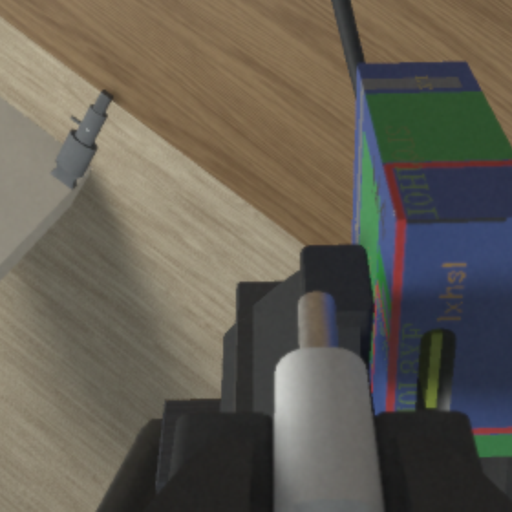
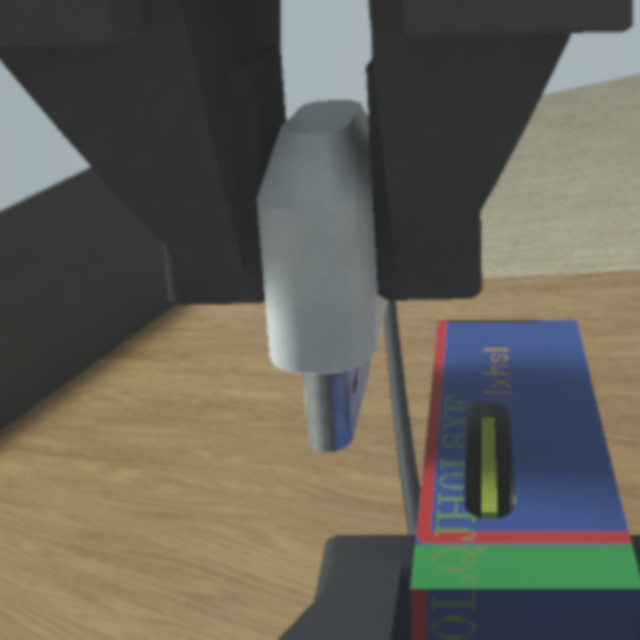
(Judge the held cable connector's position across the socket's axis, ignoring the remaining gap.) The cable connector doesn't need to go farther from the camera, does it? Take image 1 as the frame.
Yes, it does.
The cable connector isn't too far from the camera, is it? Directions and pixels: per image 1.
No, it isn't.
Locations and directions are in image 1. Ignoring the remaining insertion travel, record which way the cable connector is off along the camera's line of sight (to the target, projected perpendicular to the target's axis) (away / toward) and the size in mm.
Toward, 10 mm
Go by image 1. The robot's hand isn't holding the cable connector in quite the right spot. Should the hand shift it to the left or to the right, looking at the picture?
It should shift it to the right.
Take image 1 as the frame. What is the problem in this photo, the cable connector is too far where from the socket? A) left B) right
A
